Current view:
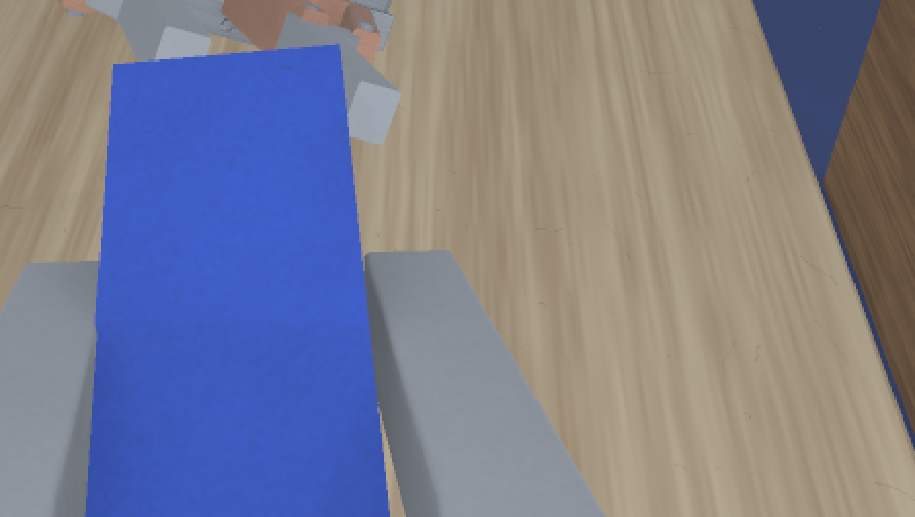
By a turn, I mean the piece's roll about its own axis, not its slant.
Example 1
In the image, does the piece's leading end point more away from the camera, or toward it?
Away

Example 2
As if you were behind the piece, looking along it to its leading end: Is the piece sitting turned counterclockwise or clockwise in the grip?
Counterclockwise
